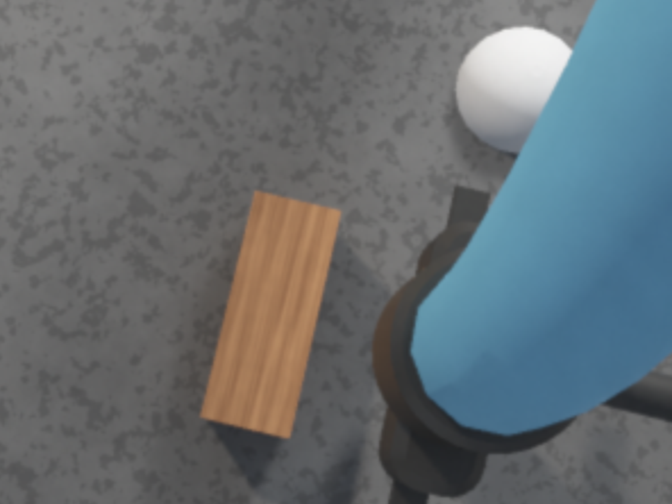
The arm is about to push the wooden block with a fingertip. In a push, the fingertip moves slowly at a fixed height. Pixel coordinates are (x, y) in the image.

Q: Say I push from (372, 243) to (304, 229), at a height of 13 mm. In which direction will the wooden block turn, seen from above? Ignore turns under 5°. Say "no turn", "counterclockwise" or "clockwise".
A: counterclockwise
